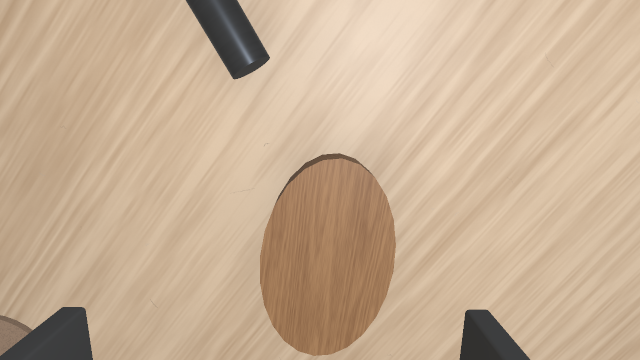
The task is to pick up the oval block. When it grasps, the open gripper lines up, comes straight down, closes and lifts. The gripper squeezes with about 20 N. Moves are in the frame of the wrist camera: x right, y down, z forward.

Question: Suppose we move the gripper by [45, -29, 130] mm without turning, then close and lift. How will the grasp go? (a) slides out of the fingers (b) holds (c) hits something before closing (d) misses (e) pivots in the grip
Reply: c

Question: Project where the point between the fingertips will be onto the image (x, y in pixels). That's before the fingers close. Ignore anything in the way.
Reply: [371, 198]
